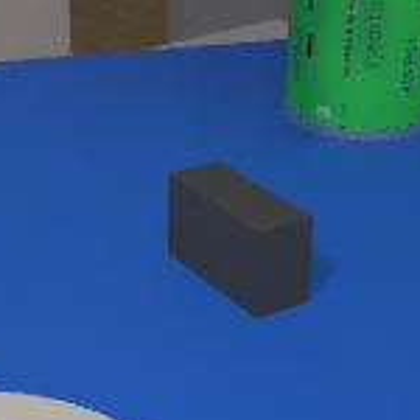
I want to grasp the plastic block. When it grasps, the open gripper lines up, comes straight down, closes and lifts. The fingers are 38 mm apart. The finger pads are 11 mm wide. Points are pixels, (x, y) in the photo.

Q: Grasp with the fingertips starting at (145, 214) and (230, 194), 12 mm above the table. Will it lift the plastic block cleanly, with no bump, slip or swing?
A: No.
